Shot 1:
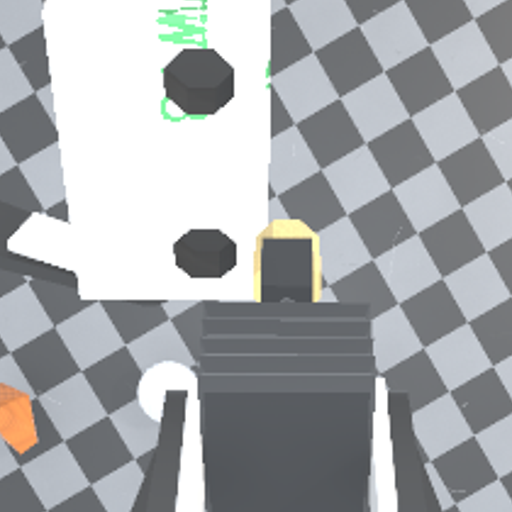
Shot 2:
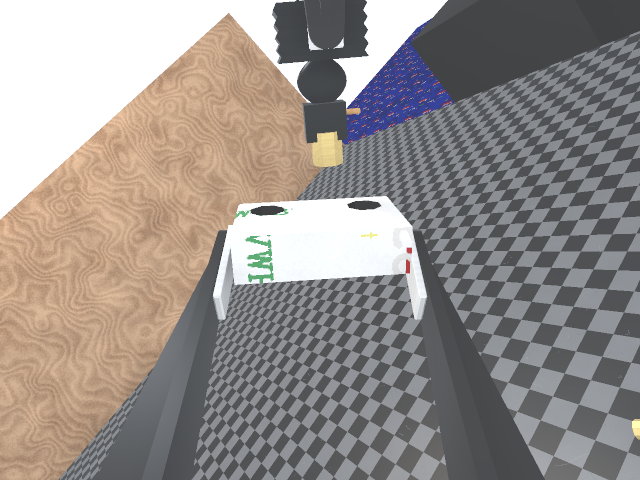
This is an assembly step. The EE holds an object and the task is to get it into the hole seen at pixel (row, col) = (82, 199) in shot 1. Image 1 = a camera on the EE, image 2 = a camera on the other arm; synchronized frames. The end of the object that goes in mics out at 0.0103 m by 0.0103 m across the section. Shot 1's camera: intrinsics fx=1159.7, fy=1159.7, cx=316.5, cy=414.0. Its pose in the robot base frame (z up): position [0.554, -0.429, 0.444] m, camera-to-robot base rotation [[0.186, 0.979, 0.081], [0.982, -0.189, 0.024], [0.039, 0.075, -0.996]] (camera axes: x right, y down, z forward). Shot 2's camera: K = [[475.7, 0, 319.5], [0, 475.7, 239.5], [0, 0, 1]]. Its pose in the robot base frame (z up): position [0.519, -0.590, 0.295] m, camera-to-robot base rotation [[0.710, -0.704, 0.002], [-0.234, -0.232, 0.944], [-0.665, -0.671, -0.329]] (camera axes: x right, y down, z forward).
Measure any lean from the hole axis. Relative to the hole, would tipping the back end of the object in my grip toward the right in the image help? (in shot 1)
Yes
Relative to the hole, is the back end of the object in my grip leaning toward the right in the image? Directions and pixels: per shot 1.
No
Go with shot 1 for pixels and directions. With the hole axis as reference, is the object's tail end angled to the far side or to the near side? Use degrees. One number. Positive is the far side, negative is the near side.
-3
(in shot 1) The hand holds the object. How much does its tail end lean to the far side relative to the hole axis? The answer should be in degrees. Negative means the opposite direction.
-3
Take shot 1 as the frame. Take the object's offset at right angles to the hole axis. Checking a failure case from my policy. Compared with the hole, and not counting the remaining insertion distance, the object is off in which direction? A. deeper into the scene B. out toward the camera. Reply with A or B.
A
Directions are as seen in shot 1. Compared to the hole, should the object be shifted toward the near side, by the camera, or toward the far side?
Toward the near side, 22.2 mm.
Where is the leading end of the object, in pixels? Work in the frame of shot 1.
(287, 245)
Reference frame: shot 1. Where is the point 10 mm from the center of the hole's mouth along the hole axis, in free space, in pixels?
(198, 115)
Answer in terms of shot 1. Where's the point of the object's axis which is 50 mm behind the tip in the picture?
(287, 460)
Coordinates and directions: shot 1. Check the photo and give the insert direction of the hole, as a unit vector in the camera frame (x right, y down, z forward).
[-0.05, -0.70, 0.71]
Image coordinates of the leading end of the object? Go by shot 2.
(328, 163)
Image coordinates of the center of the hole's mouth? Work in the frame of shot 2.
(267, 210)
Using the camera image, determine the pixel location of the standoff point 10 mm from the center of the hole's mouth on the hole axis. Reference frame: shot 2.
(265, 181)
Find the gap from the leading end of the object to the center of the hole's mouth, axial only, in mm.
12.2 mm
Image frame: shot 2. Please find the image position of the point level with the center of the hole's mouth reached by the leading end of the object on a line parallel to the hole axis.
(328, 196)
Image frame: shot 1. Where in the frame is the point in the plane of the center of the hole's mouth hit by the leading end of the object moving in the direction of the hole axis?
(284, 203)
